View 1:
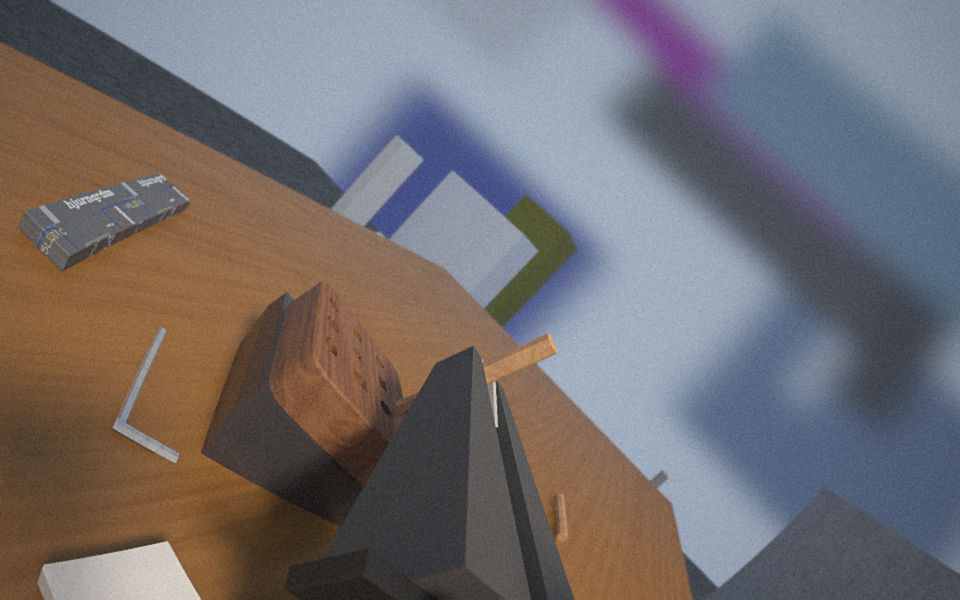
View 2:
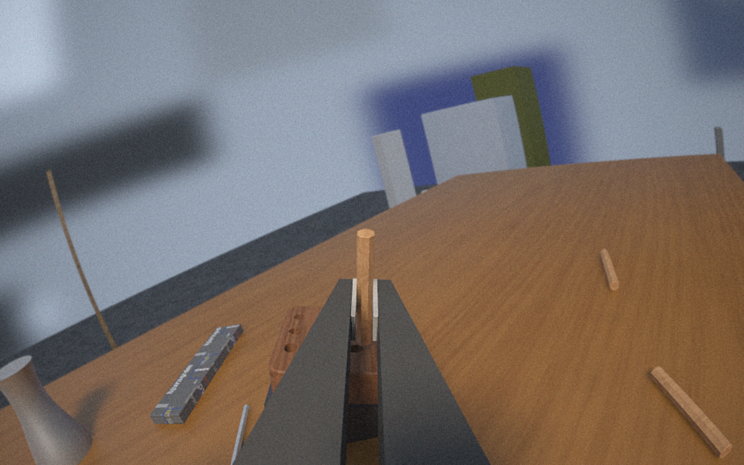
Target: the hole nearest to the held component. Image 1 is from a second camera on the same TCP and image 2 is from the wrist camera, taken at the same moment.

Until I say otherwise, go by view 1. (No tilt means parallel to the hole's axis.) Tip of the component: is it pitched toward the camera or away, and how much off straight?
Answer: Away, 13°
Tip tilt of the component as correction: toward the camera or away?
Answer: As correction, the tip should be tilted 13° toward the camera.
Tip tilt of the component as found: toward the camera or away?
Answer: As found, the tip is tilted 13° away from the camera.
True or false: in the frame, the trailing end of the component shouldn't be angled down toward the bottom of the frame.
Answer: True
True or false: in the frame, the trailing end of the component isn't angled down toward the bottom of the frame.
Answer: False
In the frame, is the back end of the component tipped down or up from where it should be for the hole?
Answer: down
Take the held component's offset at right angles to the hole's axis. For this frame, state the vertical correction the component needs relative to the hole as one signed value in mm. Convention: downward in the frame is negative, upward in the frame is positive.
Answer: +4 mm
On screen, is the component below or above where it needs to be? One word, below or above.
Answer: below
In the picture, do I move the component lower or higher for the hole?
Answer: Move it higher in the picture.
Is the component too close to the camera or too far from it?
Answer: Too far
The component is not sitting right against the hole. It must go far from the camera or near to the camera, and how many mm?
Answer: Near to the camera, by 3 mm.
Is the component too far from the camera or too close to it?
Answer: Too far from the camera, by 3 mm.
